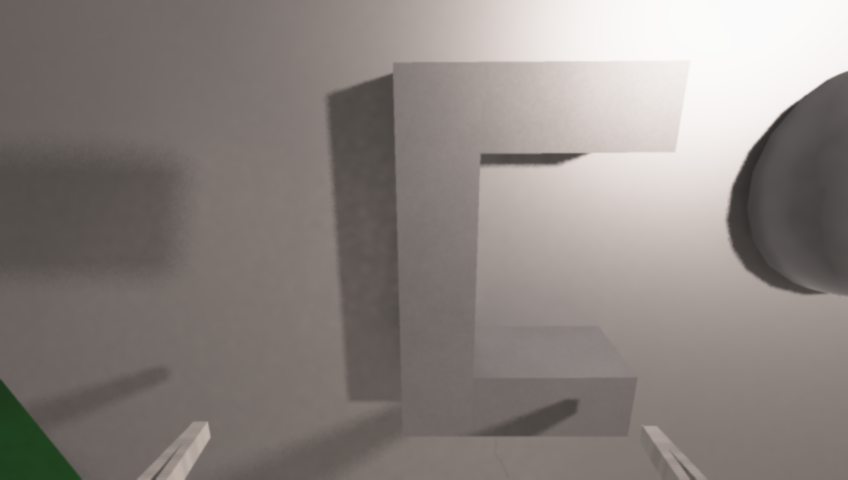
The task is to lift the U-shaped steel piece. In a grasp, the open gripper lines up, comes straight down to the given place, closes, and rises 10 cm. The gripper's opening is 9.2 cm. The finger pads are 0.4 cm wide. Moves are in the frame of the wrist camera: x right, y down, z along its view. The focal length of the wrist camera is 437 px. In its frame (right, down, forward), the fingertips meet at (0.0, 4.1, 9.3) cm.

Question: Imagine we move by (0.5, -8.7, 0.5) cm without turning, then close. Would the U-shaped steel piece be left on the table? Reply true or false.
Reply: true
